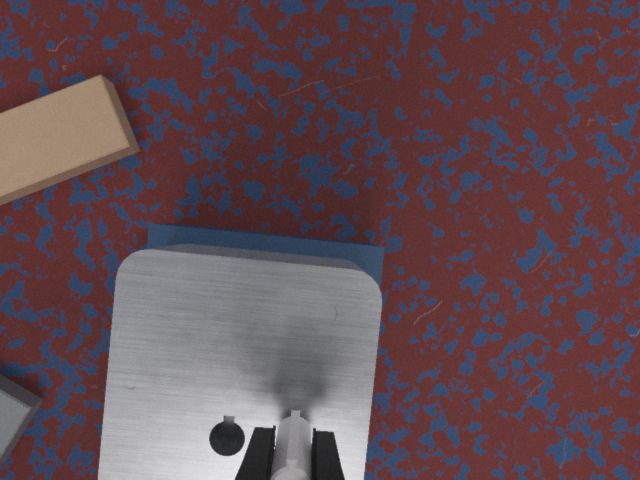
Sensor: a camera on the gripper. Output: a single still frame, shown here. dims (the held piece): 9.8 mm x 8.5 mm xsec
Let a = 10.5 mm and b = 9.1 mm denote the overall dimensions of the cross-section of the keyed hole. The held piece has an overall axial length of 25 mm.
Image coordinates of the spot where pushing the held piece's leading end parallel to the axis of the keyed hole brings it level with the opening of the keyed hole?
(294, 429)

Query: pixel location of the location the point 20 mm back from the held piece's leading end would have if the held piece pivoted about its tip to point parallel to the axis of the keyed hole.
(291, 473)

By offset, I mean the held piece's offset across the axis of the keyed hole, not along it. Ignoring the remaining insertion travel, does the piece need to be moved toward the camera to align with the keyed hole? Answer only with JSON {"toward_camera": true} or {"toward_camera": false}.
{"toward_camera": false}

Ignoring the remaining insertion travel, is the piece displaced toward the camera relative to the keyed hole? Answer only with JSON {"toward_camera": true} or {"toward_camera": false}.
{"toward_camera": true}

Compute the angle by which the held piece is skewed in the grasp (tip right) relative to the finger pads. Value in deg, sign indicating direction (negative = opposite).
0

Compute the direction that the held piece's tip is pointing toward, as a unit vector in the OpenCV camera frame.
[-0.02, -0.04, 1.00]

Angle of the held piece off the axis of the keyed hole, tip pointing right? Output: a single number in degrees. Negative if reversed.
0

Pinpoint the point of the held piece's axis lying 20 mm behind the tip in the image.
(291, 474)

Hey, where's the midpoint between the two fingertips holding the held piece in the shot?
(293, 441)

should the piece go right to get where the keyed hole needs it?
no

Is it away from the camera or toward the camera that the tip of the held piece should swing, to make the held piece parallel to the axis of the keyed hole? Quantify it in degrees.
Away, 1°

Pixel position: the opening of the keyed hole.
(227, 438)
